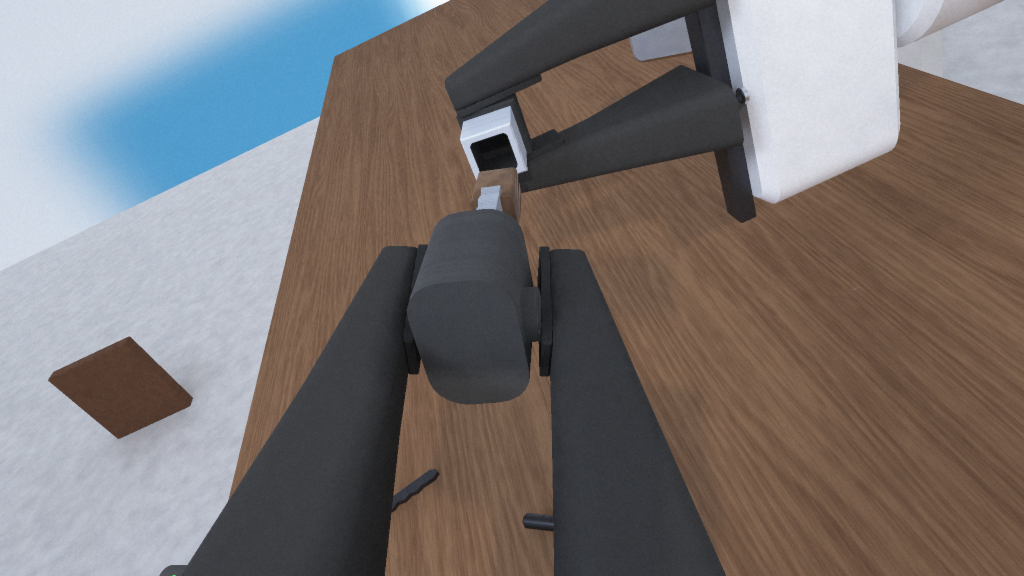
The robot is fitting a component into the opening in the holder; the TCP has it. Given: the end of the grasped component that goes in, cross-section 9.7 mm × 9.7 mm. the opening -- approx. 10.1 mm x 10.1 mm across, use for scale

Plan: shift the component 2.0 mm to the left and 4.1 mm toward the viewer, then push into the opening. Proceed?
Not yet. Tilt the component's back end 4° to the right, pivoting on its tip. Twist it 9° anticlockwise, as seen from its back end. Then make that move, and guide it straight in.

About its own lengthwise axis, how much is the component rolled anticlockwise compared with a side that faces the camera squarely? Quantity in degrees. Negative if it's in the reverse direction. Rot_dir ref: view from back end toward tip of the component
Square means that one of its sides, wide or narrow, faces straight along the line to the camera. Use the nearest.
20

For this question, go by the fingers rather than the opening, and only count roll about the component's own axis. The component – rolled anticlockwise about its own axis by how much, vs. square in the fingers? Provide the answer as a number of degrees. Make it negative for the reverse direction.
11
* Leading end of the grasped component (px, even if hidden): [500, 186]
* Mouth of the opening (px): [494, 155]
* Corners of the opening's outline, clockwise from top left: [468, 144], [506, 131], [519, 167], [482, 179]
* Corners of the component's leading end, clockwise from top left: [478, 171], [515, 166], [521, 200], [486, 205]
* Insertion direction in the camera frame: [-0.01, -0.55, 0.83]
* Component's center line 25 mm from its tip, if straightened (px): [498, 235]
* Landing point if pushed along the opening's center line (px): [501, 171]
